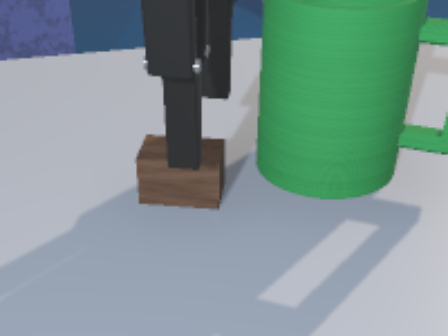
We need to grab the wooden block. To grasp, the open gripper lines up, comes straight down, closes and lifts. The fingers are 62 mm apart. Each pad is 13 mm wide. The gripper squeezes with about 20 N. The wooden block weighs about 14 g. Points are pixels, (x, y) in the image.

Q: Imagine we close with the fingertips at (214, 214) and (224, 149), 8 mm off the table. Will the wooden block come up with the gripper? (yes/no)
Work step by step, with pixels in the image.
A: Way in: clear.
The fingers overlap it by 18 mm from their tips.
Width at the pads: 24 mm
Once gripped, the pads press on it head-on.
Weight: about 14 g
Center of mass: (182, 171), 17 mm horizontally from the middle of where it's gripped
The pads can hold that.
Answer: yes
